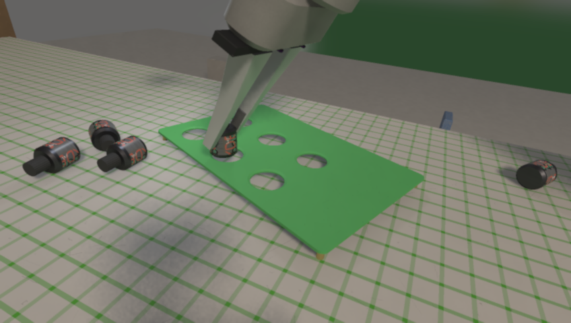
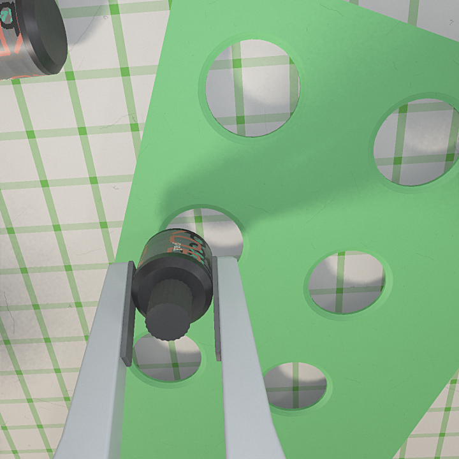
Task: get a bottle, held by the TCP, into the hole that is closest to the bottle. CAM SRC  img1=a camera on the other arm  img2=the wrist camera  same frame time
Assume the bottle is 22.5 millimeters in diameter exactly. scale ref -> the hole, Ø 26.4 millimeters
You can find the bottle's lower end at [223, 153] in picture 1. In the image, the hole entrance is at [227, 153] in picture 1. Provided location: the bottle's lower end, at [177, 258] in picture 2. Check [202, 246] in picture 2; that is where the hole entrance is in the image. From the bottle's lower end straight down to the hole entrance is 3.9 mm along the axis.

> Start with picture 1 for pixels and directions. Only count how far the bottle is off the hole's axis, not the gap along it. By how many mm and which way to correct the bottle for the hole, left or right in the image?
3.3 mm right

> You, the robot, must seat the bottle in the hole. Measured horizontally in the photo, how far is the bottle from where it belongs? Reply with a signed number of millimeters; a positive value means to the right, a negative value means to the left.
-3.3 mm

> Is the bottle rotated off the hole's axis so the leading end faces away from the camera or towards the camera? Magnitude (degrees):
5° towards

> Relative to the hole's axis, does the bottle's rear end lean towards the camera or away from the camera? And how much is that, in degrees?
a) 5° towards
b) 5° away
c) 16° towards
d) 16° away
b

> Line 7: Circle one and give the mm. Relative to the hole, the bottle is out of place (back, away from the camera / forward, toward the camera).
Forward, toward the camera, 7.4 mm

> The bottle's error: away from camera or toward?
Toward the camera.

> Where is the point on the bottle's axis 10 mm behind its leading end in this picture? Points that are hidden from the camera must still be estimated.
[223, 142]

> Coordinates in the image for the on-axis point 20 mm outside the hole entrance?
[227, 132]

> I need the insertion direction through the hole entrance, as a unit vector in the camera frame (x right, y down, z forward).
[-0.07, 0.87, 0.49]

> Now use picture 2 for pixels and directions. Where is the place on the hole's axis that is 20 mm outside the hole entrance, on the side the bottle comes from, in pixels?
[198, 280]

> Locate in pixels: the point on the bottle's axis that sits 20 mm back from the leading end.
[172, 290]

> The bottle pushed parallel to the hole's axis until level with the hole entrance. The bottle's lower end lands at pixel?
[179, 251]

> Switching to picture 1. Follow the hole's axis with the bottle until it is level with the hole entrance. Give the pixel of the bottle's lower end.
[224, 157]
